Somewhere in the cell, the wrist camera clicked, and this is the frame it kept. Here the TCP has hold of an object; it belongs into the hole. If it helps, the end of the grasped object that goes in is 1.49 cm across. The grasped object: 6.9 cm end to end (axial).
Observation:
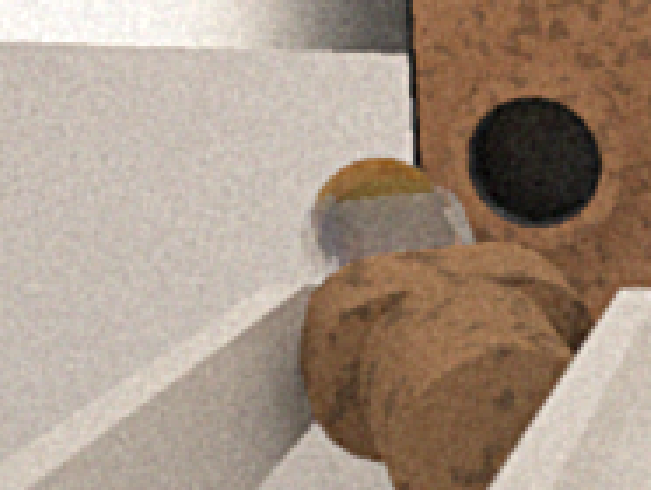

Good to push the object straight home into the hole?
Not yet. Tilt the object's rear end 26.6° left and 3.0° up in the image, pivoting on its tip. Shift the object 14.1 mm right and 1.6 mm up in the image. Then slide it straight in.
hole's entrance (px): (534, 162)
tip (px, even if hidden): (376, 215)
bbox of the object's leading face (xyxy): [314, 158, 436, 271]
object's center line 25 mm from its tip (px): (412, 282)
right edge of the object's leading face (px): (436, 207)
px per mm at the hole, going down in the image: 7.4
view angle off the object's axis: 18.8°
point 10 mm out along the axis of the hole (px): (515, 180)
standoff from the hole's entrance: 21.0 mm
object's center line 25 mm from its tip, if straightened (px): (297, 277)
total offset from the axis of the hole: 14.2 mm
